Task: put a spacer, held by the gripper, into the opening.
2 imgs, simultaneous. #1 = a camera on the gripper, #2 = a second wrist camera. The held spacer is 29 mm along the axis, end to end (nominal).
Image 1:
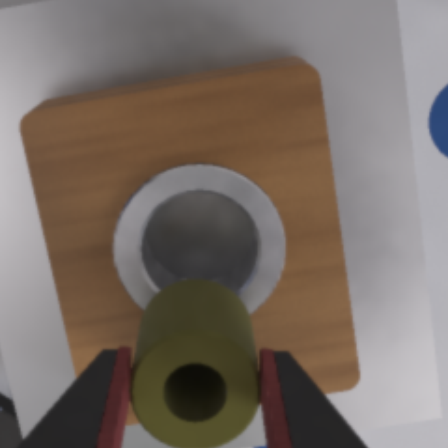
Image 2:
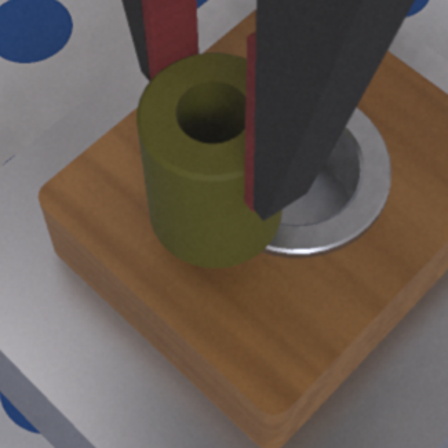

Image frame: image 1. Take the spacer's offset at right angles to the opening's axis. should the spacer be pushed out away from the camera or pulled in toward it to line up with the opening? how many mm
pulled in toward the camera, 16.1 mm
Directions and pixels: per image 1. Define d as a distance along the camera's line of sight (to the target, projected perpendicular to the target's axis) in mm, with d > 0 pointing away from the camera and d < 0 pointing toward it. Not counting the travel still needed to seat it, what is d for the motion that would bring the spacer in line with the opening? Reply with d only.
-16.1
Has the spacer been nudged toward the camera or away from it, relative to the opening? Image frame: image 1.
Away from it
